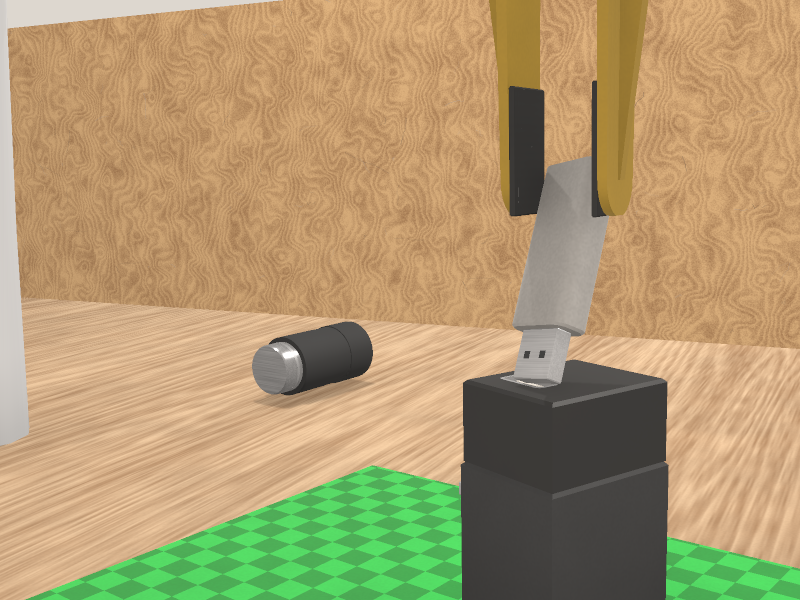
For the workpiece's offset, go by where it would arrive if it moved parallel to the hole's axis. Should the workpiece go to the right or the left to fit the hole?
It should go to the left.

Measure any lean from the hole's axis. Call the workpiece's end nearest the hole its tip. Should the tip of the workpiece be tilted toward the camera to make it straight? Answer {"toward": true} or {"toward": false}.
{"toward": false}

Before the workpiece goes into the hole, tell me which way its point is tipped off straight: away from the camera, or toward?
Toward

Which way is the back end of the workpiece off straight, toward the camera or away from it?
Away from the camera, by 23°.

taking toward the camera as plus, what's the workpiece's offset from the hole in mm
+8 mm

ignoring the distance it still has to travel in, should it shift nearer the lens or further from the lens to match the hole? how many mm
further from the lens, 8 mm

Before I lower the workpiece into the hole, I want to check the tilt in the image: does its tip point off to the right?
No

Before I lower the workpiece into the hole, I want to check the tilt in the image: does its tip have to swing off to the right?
Yes
